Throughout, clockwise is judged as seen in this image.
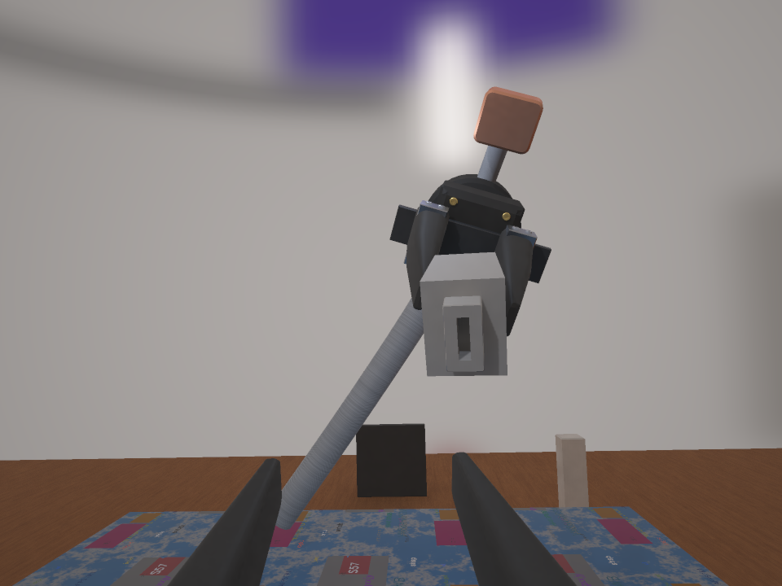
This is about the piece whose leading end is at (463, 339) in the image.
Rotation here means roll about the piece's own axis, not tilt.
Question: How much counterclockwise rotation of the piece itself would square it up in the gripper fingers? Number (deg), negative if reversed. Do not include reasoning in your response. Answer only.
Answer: -20.0
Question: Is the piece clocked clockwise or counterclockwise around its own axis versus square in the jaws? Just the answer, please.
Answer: Counterclockwise
